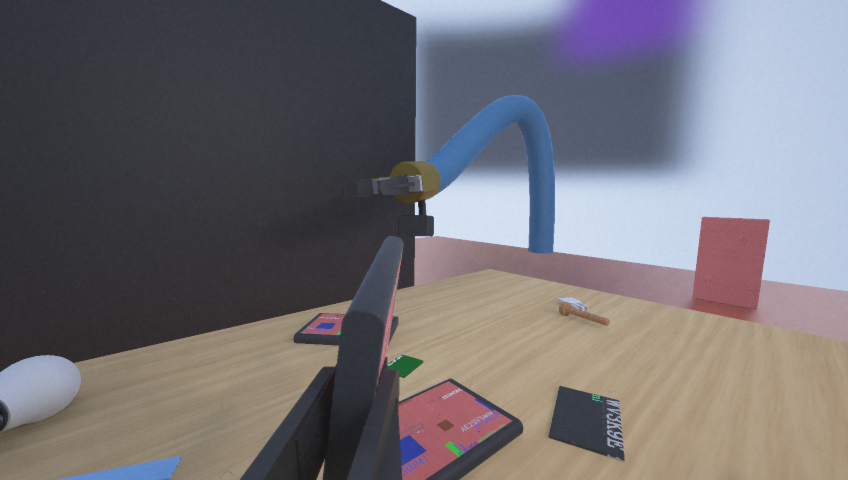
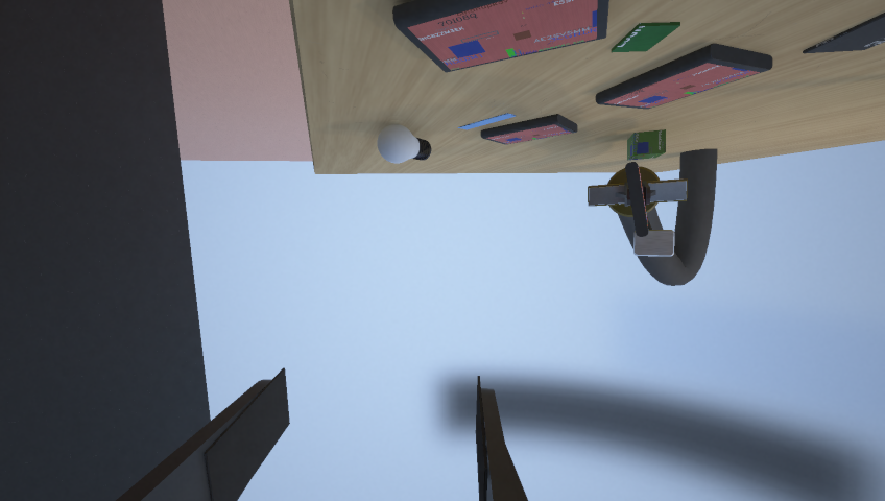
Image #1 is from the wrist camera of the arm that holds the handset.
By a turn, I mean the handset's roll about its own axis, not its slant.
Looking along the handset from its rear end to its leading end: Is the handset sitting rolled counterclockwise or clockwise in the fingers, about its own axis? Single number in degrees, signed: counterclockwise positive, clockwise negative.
-8
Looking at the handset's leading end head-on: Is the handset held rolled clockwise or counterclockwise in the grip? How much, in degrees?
8° counterclockwise
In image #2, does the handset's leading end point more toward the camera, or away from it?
Toward
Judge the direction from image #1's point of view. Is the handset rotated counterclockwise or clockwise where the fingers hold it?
Clockwise
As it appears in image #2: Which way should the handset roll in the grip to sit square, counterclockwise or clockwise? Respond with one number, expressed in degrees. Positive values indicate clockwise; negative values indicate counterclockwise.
+8
